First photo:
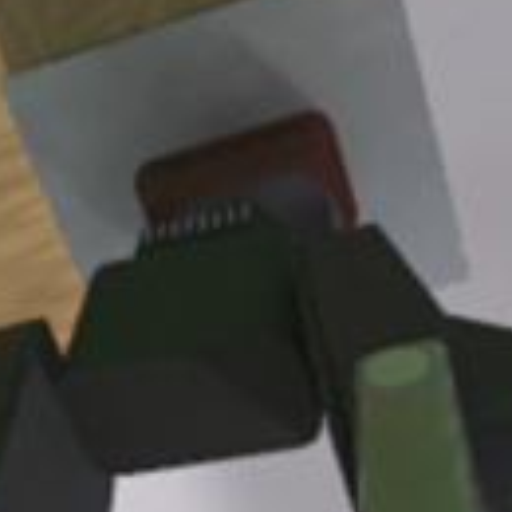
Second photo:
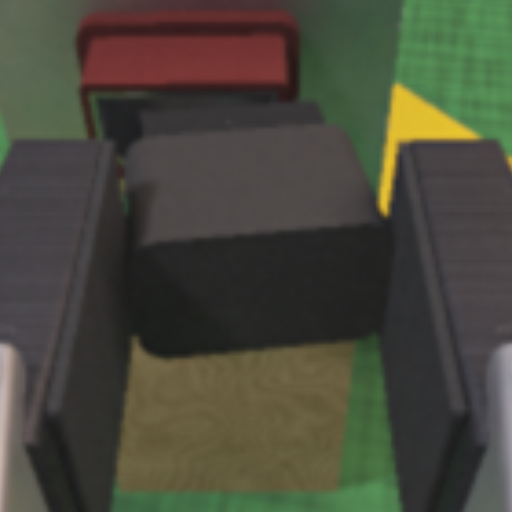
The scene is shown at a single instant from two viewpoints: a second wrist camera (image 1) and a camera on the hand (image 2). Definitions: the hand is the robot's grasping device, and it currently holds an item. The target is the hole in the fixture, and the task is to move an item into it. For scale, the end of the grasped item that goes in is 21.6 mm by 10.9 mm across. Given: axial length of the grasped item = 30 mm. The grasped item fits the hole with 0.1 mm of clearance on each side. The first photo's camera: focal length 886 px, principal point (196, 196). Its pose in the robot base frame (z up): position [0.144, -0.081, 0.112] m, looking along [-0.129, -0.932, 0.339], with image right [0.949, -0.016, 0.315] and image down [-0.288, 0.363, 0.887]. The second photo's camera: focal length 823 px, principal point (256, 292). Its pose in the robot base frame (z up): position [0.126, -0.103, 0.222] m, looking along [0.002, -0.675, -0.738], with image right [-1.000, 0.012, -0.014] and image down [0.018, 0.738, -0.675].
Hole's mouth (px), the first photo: (251, 230)
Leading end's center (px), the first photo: (210, 248)
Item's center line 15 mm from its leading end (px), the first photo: (200, 320)
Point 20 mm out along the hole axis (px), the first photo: (260, 300)
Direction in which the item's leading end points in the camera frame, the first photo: [0.09, -0.51, 0.86]
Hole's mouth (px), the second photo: (186, 133)
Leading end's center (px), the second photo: (230, 144)
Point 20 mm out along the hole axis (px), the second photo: (176, 241)
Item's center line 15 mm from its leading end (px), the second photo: (245, 210)
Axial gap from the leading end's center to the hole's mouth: 2.2 mm
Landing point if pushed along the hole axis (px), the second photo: (231, 133)
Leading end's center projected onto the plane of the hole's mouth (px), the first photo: (210, 241)
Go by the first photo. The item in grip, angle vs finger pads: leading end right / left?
Right
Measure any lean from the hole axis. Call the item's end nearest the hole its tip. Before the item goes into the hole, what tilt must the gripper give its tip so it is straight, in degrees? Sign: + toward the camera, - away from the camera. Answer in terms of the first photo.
-9°
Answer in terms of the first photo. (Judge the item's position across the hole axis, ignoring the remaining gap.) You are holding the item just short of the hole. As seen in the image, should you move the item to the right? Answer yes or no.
Yes
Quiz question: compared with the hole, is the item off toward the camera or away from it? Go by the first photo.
Away from it
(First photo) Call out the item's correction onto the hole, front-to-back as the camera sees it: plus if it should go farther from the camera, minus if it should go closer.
-1.3 mm
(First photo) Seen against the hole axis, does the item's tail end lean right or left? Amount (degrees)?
Left, 6 degrees
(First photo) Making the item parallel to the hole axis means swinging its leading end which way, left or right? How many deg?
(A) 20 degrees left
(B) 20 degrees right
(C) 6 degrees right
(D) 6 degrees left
D
